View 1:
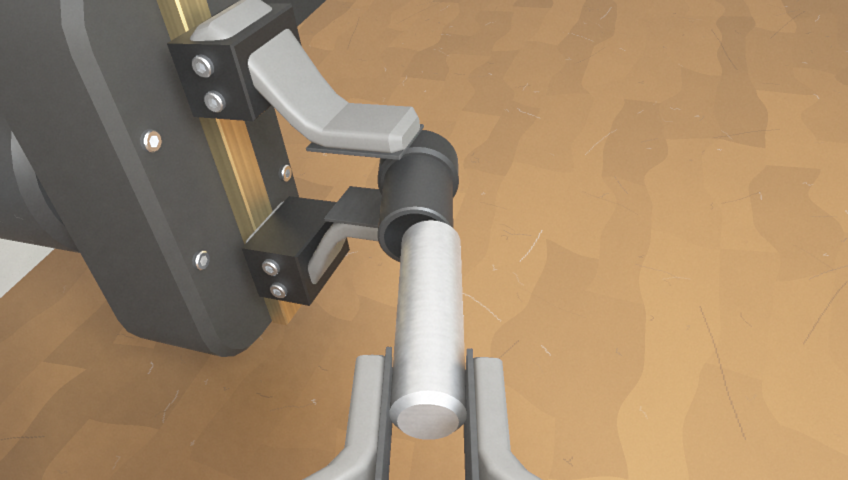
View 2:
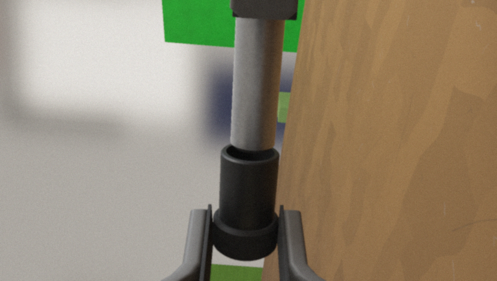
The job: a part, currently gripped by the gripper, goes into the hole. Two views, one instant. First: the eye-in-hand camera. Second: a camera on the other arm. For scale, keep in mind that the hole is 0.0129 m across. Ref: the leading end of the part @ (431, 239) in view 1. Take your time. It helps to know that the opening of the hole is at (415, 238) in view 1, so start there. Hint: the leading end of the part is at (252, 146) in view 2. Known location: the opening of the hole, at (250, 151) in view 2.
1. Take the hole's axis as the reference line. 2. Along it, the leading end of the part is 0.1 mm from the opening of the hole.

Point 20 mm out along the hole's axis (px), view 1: (412, 308)
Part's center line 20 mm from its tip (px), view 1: (429, 310)
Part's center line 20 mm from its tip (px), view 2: (257, 73)
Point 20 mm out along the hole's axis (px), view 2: (255, 76)
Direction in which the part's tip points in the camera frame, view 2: [-0.05, 0.94, 0.34]
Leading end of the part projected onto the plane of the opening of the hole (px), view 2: (252, 147)
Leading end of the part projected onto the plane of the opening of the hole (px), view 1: (431, 239)
